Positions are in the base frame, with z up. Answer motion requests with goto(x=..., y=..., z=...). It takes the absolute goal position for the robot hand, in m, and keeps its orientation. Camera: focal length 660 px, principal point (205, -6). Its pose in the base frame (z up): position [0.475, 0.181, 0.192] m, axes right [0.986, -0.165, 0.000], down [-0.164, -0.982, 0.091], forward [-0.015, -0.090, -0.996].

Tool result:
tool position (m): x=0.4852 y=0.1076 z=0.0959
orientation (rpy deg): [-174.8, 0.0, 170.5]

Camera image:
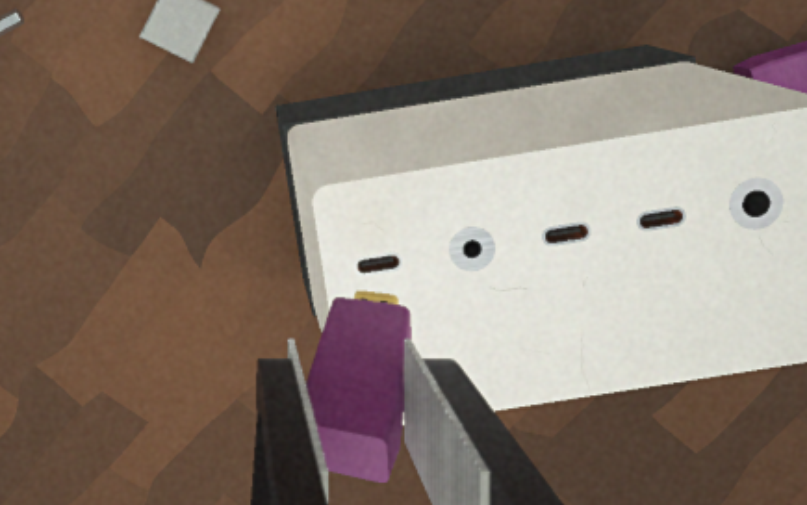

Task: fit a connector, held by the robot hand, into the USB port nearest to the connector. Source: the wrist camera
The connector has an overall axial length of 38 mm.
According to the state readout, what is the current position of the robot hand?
x=0.4852 y=0.1076 z=0.0959
